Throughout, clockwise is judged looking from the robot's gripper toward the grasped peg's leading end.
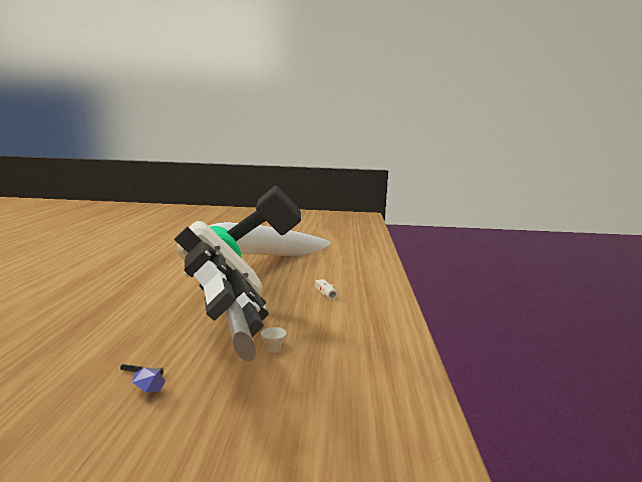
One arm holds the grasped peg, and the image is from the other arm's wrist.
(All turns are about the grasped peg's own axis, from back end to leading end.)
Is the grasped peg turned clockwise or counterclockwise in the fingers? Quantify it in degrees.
Counterclockwise, 19 deg
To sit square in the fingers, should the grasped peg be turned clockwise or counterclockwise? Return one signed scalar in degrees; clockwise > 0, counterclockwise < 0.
+19
